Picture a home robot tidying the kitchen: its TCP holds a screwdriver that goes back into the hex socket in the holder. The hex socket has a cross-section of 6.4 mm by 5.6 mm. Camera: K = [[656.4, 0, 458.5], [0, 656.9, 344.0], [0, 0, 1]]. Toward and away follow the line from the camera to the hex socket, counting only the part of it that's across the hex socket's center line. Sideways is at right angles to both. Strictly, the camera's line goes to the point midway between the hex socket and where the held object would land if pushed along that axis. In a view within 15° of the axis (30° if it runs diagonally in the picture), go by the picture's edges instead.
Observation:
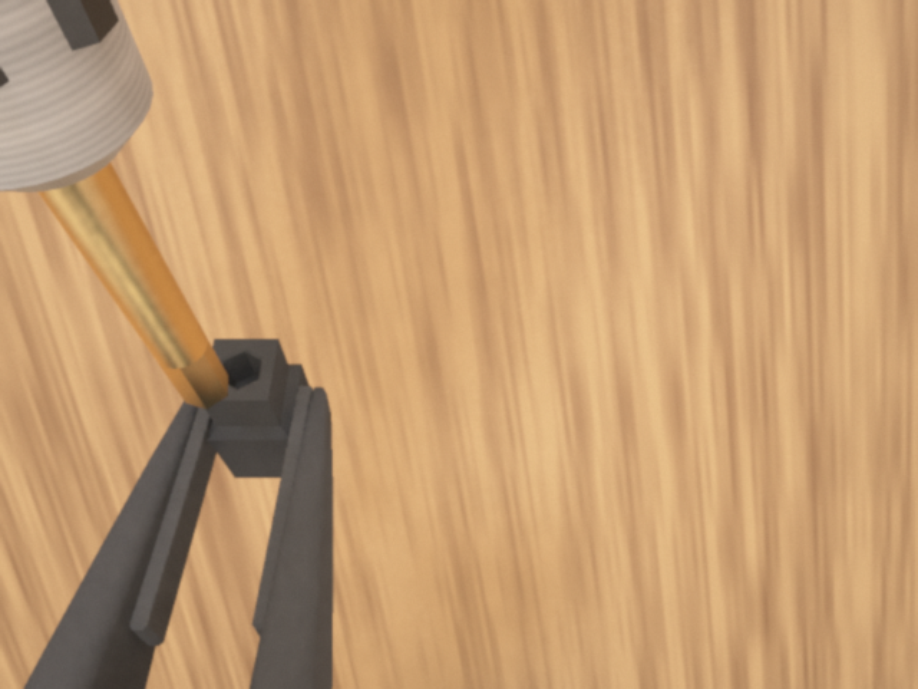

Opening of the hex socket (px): (240,368)
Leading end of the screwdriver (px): (207,390)
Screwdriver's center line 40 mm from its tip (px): (40,121)
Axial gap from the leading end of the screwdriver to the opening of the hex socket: 10.1 mm
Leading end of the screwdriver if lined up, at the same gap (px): (219,328)
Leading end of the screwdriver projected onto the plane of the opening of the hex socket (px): (230,426)
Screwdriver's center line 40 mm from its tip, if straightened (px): (40,121)
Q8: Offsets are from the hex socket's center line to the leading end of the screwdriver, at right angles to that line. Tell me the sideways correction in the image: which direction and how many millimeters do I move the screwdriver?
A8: Right, 4.9 mm
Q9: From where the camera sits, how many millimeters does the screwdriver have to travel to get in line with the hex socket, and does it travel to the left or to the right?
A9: 4.9 mm, to the right
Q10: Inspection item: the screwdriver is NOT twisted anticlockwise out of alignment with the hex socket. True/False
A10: False
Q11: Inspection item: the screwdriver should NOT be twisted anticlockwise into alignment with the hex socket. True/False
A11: True
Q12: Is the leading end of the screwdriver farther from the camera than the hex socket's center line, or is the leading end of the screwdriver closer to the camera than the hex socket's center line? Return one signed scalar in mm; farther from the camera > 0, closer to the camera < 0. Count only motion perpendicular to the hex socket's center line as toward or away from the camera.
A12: -7.9
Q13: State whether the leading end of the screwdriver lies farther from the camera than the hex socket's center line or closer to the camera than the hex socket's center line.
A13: Closer
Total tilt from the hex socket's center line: 0 degrees
